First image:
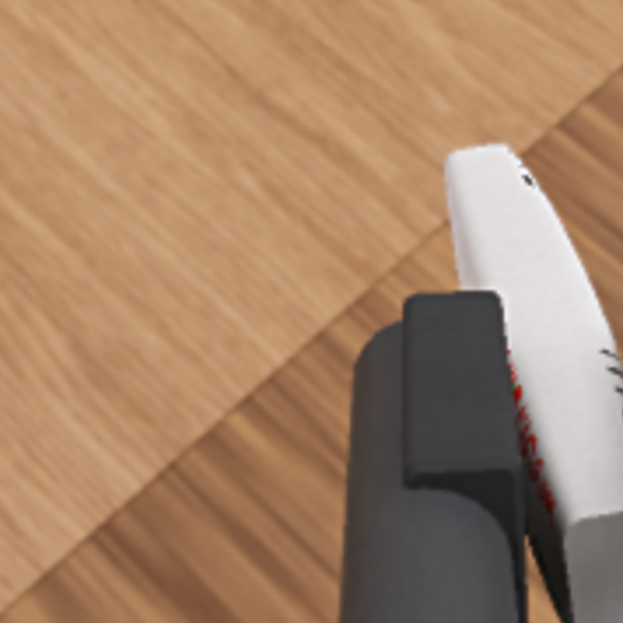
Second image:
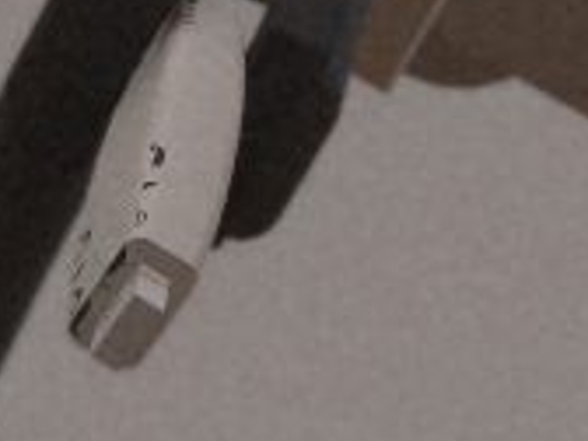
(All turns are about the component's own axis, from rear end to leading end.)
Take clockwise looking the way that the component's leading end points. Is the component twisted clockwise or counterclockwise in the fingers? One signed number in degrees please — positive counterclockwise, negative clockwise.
+5
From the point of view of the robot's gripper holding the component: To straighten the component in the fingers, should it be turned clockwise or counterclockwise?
clockwise
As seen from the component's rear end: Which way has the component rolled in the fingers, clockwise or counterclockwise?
counterclockwise
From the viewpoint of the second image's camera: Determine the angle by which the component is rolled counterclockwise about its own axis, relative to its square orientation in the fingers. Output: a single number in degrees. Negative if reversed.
-5
